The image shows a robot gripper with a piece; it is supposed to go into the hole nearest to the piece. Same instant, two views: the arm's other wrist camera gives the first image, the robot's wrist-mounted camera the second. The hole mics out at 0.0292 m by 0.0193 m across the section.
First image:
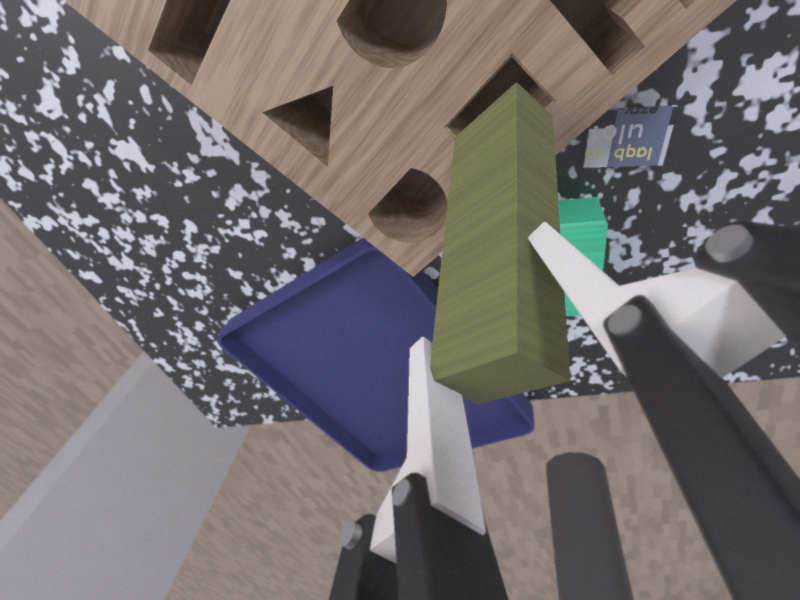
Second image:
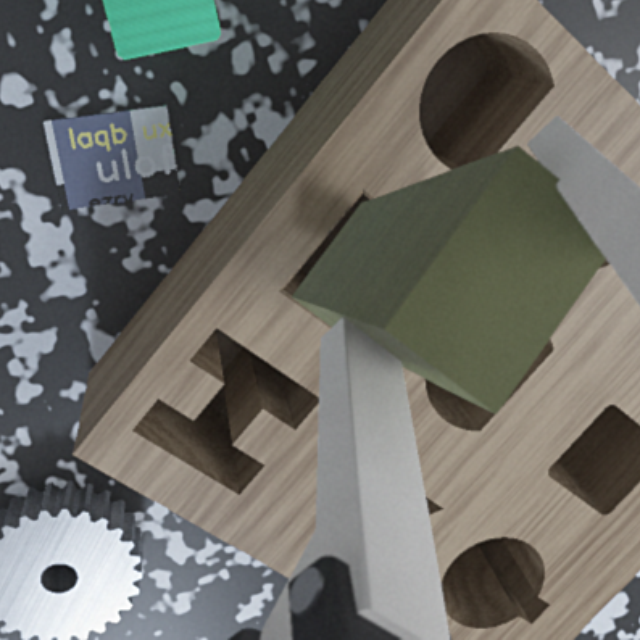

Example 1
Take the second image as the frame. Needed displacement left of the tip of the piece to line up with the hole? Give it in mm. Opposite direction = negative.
-1.4

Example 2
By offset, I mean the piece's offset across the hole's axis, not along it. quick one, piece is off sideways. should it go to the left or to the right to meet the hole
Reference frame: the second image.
to the right

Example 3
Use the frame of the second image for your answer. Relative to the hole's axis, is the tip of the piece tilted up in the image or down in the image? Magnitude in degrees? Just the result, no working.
19° down

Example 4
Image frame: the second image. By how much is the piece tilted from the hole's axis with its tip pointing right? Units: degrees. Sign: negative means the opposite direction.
1

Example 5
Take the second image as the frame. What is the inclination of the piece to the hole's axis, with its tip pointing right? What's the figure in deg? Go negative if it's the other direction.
1

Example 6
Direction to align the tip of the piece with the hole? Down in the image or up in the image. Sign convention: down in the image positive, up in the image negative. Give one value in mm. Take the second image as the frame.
1.4
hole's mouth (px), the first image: (497, 115)
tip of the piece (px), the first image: (501, 127)
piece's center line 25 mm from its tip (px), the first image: (500, 181)
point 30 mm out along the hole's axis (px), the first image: (497, 148)
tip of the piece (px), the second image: (355, 271)
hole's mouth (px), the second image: (353, 266)
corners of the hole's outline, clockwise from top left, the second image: (363, 194), (422, 242), (344, 334), (283, 290)
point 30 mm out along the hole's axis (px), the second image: (387, 314)
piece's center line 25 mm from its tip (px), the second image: (381, 273)
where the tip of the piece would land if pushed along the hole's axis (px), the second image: (347, 261)
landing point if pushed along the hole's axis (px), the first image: (501, 119)

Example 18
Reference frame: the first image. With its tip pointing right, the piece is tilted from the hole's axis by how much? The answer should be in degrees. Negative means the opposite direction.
1
